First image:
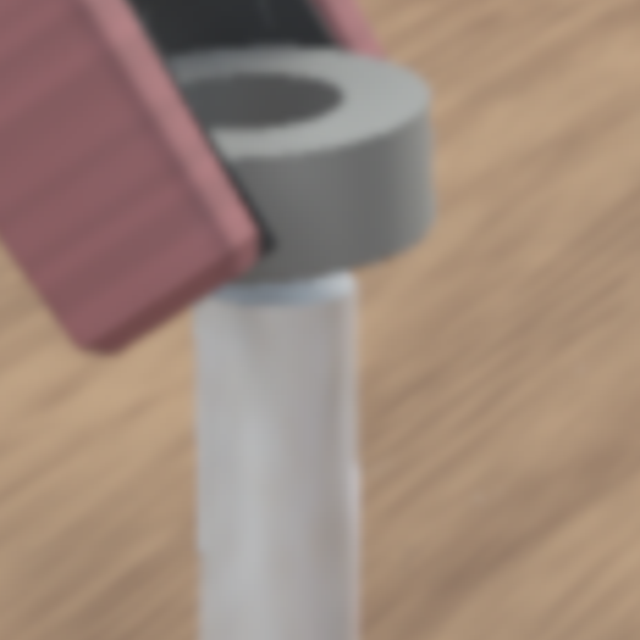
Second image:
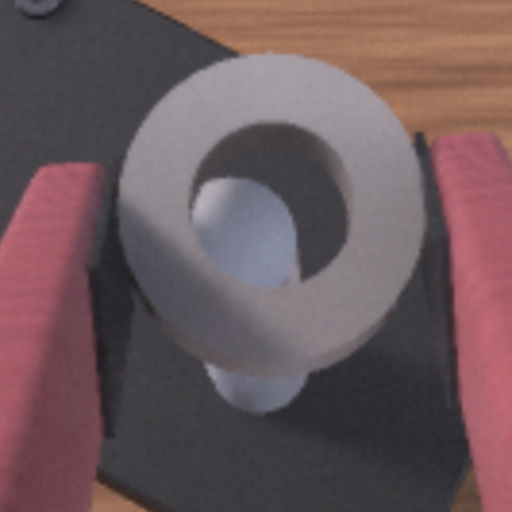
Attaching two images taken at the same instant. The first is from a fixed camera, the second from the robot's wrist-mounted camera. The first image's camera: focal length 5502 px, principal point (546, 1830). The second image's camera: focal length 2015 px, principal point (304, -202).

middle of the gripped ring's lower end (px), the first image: (255, 228)
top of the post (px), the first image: (274, 283)
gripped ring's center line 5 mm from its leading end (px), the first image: (251, 157)
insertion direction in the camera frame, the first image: [-0.01, 0.85, 0.52]
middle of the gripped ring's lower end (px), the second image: (270, 226)
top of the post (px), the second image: (231, 242)
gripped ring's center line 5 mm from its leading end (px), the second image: (271, 213)
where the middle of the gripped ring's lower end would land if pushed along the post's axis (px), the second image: (272, 238)
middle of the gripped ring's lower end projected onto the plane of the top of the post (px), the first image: (257, 297)

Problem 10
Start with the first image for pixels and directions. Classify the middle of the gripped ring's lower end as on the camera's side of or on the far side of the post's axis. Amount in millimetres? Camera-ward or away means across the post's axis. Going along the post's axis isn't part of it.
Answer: camera's side, 3 mm

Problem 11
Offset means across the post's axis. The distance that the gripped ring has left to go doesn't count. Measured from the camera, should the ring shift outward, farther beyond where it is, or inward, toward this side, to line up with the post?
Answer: Outward

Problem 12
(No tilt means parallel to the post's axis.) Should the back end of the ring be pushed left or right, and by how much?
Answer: Right, 2°

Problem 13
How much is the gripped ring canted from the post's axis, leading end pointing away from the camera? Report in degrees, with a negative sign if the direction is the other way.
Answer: 2

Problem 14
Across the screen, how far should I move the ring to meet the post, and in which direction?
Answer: 1 mm to the right

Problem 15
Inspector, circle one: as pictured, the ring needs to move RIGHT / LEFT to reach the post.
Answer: Right
